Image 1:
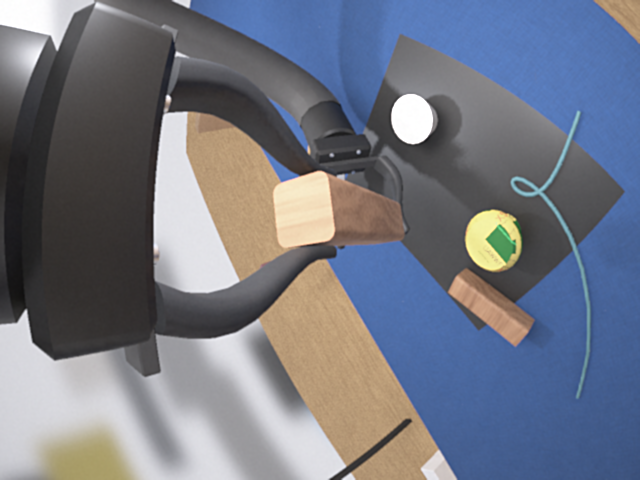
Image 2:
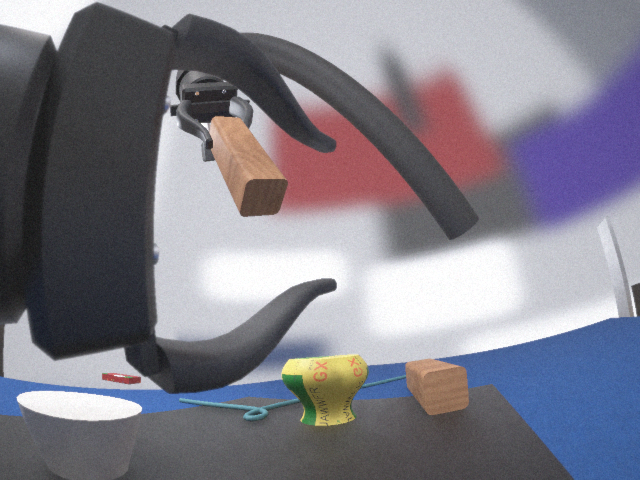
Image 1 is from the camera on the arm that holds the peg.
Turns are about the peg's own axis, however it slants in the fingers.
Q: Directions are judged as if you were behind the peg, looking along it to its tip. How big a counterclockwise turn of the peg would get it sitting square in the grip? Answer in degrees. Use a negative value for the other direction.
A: -8
